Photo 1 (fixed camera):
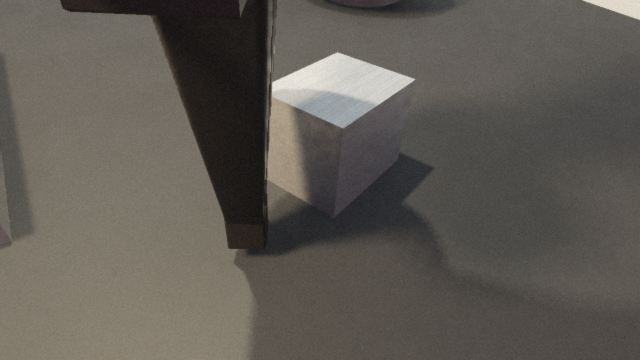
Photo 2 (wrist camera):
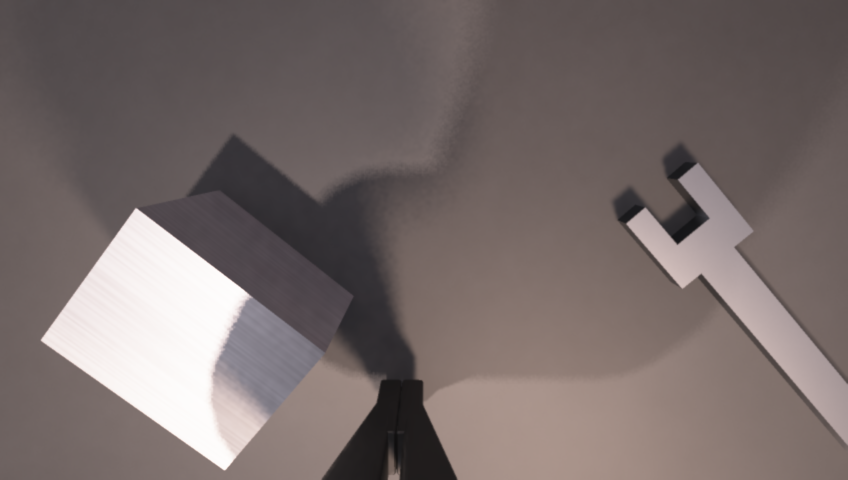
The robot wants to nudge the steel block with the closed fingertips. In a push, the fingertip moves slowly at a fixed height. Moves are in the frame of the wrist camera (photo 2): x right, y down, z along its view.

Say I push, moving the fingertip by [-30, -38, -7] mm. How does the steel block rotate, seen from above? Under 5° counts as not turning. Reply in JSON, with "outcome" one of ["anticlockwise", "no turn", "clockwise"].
{"outcome": "anticlockwise"}
